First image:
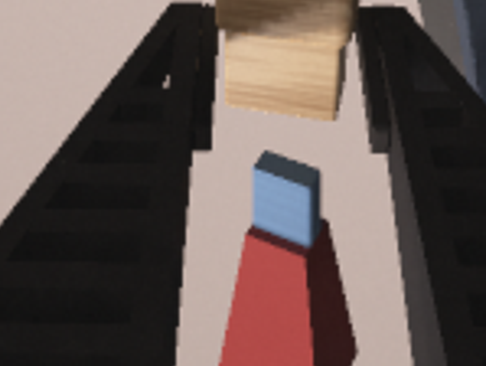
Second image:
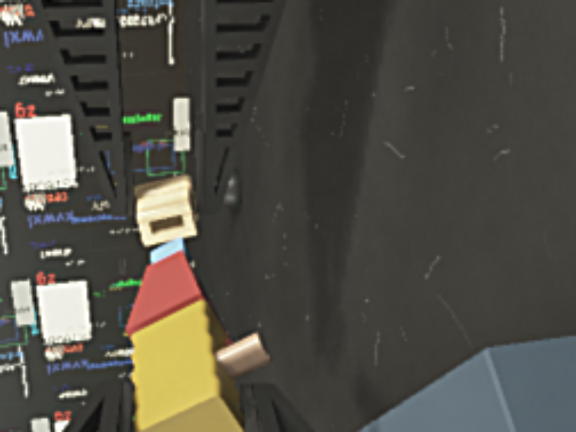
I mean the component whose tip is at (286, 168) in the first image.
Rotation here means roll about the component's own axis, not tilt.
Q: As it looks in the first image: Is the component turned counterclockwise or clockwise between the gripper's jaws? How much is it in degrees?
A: 30.0° clockwise

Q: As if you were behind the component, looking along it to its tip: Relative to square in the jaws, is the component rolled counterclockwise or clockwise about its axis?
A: Counterclockwise

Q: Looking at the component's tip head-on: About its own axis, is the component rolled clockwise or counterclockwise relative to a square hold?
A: Clockwise
